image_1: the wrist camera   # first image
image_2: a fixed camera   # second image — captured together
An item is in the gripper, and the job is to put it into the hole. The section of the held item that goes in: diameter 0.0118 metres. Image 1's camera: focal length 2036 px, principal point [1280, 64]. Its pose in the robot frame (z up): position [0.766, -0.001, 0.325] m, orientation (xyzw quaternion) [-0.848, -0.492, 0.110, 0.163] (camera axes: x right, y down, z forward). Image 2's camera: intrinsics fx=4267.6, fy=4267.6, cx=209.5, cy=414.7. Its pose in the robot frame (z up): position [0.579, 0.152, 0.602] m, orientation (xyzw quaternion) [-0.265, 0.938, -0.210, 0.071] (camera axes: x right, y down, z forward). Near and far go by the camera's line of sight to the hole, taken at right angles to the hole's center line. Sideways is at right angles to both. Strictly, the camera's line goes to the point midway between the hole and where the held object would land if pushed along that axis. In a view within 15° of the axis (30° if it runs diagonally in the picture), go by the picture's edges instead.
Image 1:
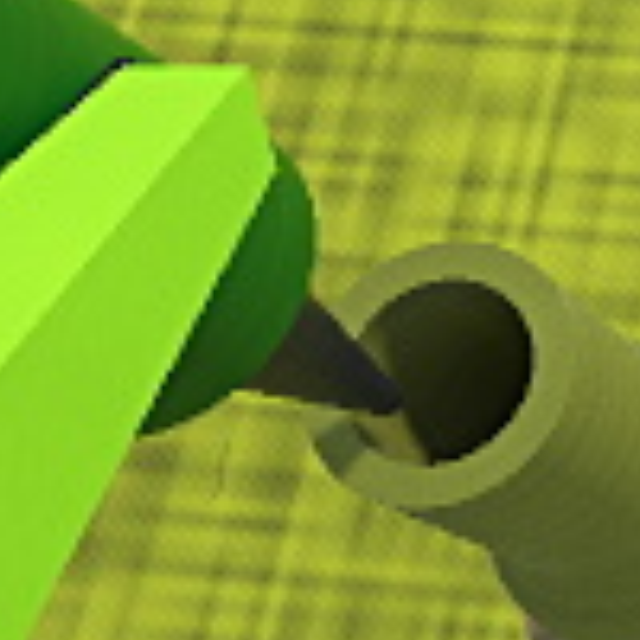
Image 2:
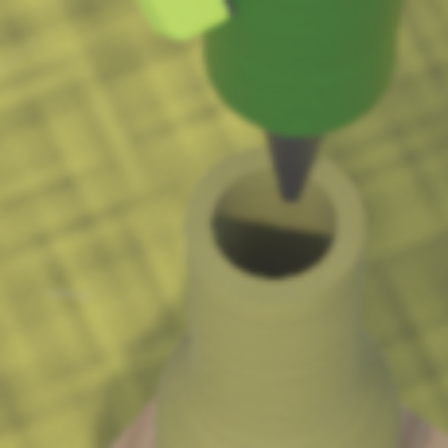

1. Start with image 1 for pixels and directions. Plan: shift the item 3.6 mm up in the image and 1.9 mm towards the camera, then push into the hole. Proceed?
Yes. It's already straight, so go ahead.

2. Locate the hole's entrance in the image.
[438, 370]

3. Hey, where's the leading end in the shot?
[387, 401]

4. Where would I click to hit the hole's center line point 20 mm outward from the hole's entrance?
[315, 296]

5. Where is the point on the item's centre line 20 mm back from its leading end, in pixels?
[247, 325]

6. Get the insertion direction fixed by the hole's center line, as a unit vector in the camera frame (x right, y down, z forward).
[0.03, 0.38, 0.92]

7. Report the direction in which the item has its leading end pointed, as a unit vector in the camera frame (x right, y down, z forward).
[0.06, 0.40, 0.92]

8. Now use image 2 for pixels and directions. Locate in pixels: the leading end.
[290, 194]

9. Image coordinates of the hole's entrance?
[274, 223]

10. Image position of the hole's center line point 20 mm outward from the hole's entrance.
[272, 137]

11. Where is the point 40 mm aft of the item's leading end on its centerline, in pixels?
[302, 11]

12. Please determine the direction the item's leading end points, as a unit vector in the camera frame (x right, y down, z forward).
[-0.01, 0.43, 0.90]

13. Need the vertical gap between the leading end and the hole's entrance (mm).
0.2 mm

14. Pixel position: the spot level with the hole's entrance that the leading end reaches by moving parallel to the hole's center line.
[290, 195]

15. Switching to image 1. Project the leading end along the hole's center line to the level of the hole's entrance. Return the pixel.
[388, 401]
